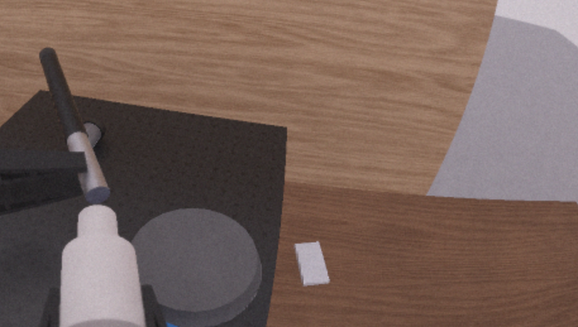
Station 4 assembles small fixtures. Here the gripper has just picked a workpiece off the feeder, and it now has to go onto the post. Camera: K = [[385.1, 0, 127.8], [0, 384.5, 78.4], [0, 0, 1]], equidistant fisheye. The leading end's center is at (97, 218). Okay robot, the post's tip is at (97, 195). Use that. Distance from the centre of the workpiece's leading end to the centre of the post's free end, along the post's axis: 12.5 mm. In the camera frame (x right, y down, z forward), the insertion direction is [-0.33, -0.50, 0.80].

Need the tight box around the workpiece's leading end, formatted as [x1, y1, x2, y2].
[78, 204, 116, 230]
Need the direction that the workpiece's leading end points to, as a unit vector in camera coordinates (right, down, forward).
[-0.09, -0.41, 0.91]
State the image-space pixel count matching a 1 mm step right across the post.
2.3
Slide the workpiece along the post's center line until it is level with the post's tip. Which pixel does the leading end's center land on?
(89, 197)
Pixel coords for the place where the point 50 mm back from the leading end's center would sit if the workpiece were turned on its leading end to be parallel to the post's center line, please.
(138, 323)
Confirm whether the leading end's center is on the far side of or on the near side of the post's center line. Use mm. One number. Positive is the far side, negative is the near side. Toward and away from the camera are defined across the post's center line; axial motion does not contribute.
-0.8
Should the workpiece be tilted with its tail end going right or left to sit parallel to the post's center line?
right
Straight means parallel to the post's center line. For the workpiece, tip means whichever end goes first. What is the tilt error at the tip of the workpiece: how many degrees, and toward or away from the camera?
10° away from the camera
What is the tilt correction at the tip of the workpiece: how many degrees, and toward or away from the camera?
10° toward the camera
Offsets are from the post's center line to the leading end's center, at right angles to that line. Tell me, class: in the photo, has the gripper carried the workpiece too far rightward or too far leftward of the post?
It has carried it too far leftward.
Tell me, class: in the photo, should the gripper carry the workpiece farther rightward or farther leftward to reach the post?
It should carry it farther rightward.
